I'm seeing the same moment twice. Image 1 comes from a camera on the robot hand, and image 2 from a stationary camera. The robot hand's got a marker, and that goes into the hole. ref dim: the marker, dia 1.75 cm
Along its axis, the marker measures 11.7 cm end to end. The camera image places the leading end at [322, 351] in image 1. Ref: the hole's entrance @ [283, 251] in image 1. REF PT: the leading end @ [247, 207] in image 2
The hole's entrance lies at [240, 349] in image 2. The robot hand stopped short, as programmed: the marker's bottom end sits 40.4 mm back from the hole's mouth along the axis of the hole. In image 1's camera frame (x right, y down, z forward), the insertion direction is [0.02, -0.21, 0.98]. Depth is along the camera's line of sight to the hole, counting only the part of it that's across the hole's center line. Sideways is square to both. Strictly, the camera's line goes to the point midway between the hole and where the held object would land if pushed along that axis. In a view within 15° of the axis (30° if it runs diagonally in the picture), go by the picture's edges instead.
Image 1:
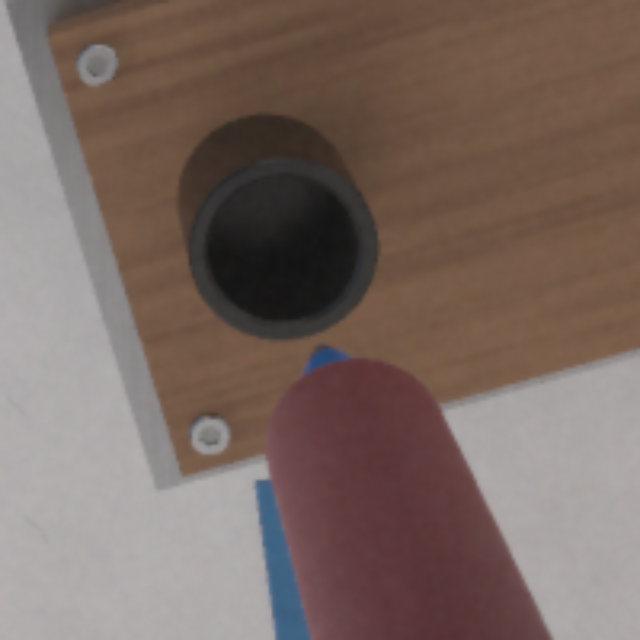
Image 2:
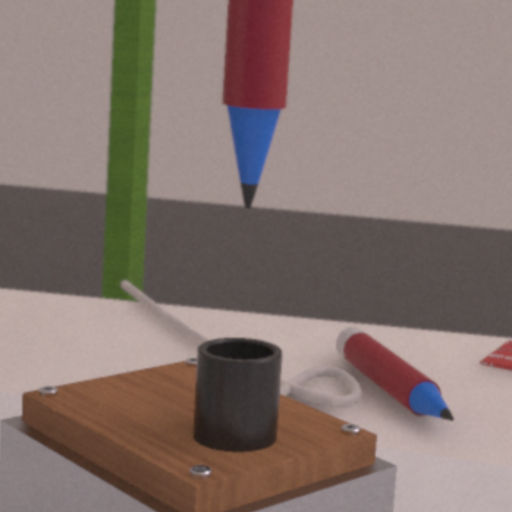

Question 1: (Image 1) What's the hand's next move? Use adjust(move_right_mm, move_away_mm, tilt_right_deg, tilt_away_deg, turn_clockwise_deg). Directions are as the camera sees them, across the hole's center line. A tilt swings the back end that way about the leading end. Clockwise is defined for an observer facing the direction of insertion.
adjust(-0.1, 0.3, 0, 0, 0)
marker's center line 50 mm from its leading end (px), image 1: [389, 536]
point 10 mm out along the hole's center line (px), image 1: [292, 273]
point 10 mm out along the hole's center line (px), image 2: [242, 314]
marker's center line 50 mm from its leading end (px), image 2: [259, 25]
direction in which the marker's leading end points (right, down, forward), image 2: [-0.08, 0.99, 0.15]
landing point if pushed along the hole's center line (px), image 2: [239, 349]
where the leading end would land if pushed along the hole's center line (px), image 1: [283, 248]
